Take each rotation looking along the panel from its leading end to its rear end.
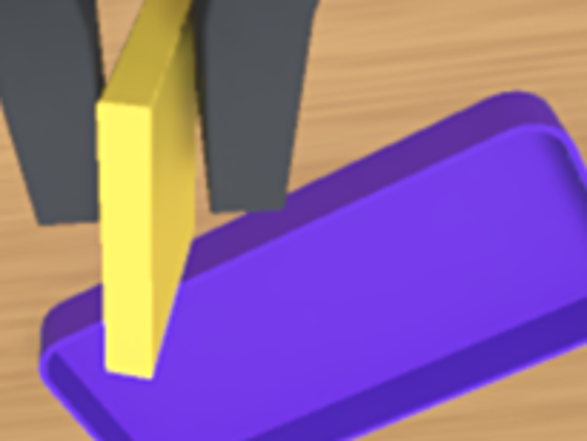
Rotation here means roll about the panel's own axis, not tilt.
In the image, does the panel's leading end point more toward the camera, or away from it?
Away
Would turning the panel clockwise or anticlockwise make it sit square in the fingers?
Clockwise
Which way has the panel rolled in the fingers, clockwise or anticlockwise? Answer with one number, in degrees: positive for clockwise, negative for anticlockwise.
-15.0
